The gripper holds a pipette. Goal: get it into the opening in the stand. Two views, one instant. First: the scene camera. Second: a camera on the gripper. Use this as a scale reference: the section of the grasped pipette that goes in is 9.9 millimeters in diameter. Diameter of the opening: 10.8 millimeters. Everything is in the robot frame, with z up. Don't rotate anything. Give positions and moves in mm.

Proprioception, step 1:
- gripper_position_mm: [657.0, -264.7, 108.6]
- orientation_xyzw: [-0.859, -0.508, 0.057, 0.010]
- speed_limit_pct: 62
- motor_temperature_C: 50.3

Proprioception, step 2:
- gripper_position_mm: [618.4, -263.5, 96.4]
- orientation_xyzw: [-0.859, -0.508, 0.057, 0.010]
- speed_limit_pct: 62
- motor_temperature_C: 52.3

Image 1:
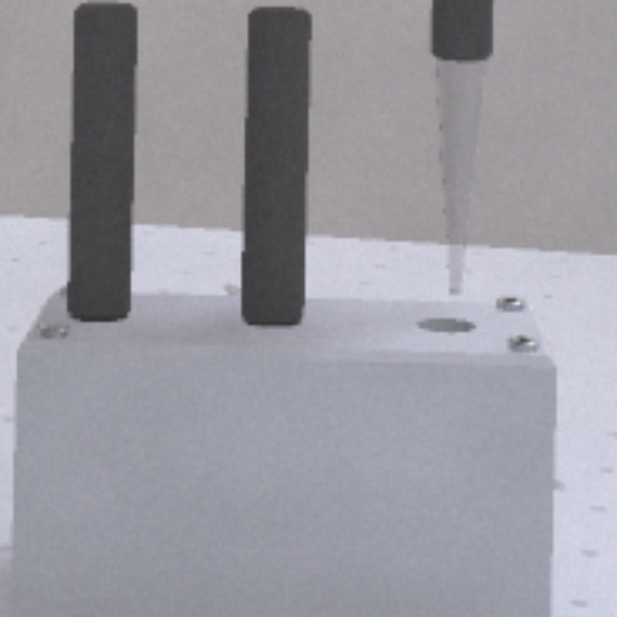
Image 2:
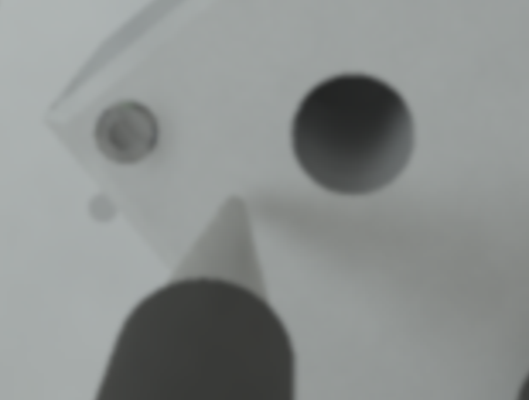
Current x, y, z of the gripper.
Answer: [618.4, -263.5, 96.4]

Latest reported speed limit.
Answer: 62%
